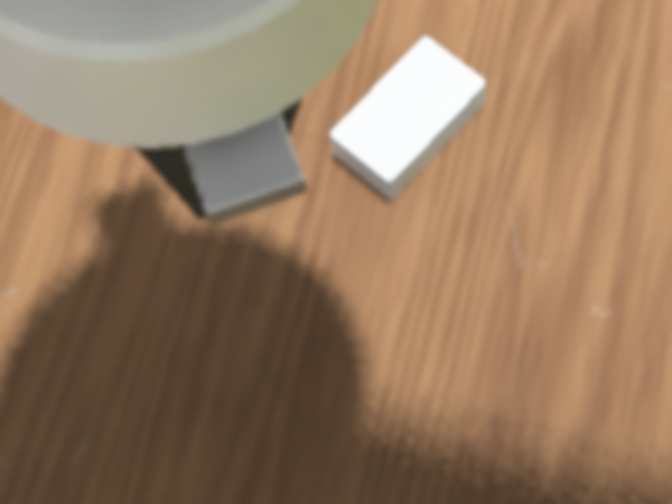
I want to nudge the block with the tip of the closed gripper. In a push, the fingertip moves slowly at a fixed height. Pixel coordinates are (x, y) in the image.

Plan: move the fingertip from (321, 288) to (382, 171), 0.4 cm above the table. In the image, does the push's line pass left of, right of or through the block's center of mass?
Through it

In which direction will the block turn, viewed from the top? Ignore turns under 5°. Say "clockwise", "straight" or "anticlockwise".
straight
